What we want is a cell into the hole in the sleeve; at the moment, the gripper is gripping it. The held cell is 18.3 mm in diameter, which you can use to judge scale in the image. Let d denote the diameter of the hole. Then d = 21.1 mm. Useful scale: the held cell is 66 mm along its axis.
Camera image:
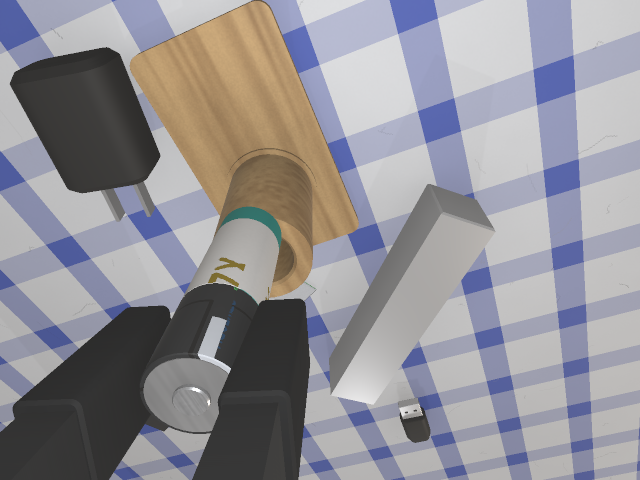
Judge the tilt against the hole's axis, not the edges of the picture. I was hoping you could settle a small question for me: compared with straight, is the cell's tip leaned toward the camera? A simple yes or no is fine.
No

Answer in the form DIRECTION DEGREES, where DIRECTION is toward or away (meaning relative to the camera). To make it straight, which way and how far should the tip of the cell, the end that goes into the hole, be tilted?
toward 9

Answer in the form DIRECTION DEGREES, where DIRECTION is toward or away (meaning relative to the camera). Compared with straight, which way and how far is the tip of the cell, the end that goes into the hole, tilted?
away 9

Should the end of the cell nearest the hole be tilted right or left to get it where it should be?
left

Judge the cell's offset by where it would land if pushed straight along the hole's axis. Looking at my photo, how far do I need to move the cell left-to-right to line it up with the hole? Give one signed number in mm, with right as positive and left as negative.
+4.4 mm

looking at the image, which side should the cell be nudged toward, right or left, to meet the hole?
right

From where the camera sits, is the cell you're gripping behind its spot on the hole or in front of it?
In front
